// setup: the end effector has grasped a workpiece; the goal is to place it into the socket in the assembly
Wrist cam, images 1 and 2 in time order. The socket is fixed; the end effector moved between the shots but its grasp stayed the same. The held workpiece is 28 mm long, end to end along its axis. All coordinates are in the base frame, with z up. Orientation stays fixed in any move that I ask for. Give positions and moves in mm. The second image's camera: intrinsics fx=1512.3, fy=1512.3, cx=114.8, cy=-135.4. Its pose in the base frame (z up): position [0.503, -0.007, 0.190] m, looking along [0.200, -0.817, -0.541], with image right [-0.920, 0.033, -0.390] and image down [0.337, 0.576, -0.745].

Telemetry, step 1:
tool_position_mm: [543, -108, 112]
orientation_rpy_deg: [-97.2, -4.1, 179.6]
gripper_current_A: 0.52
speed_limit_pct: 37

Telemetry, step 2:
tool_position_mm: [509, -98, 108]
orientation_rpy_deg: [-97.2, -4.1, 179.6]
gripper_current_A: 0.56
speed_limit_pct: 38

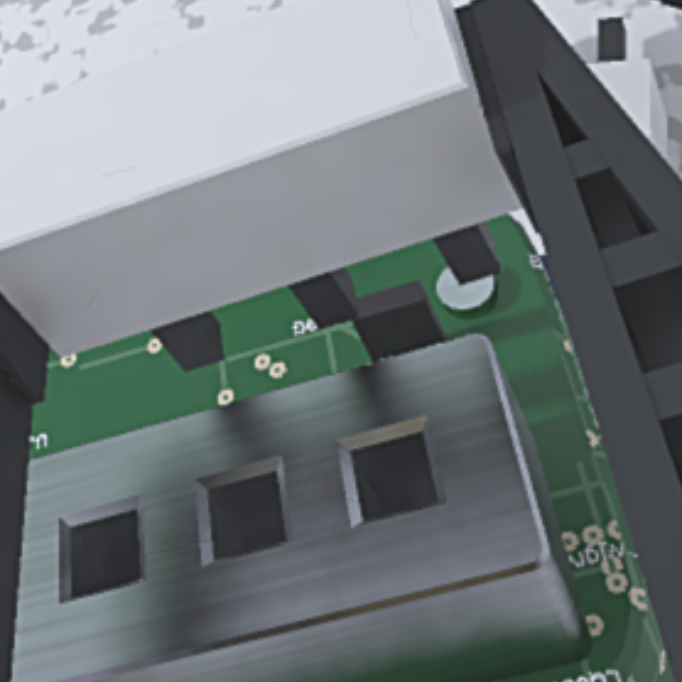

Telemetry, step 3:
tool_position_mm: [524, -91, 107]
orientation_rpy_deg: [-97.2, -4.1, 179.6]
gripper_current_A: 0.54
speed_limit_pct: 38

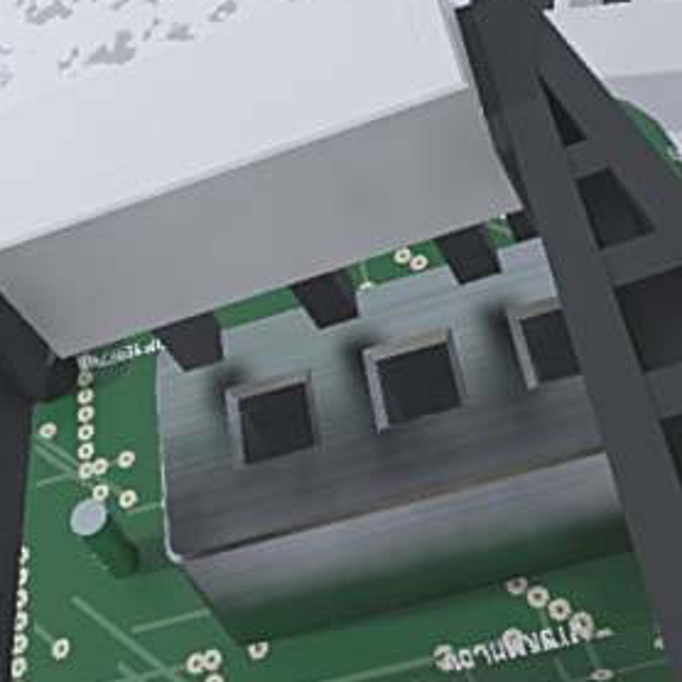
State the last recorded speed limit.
38%

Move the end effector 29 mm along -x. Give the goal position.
[495, -91, 107]

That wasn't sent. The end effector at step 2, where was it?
[509, -98, 108]

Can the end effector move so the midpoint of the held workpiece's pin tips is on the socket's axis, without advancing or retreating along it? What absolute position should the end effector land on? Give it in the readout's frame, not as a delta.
[519, -85, 107]
